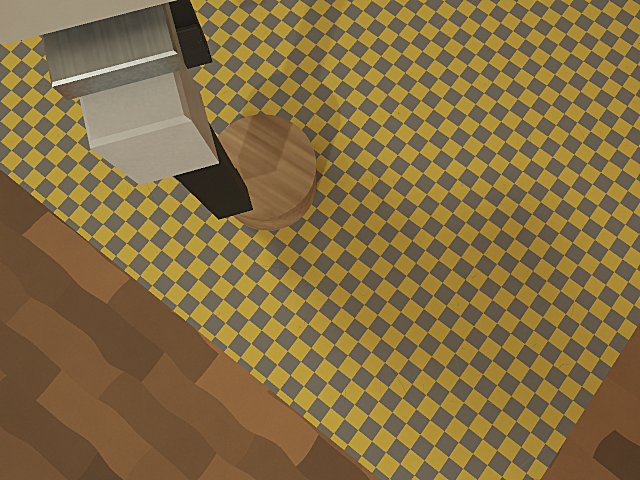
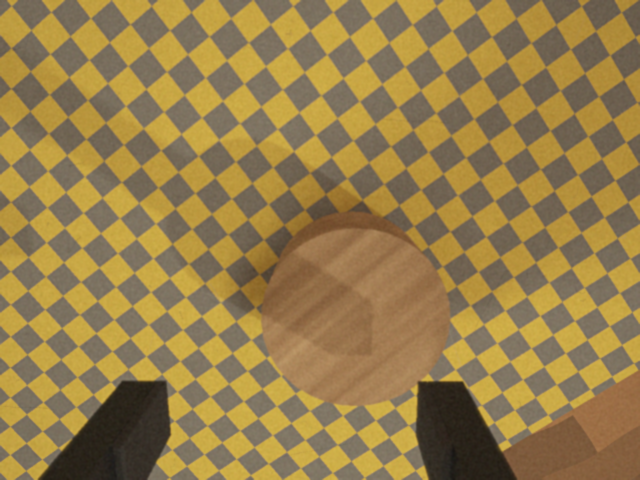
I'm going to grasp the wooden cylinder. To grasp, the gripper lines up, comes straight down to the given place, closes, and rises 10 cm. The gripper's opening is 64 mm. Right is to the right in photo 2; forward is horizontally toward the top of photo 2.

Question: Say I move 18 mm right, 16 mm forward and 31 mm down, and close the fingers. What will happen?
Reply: It's held firmly, and lifts cleanly.

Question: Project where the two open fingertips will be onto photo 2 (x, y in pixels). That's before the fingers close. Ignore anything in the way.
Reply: (254, 306) and (457, 306)
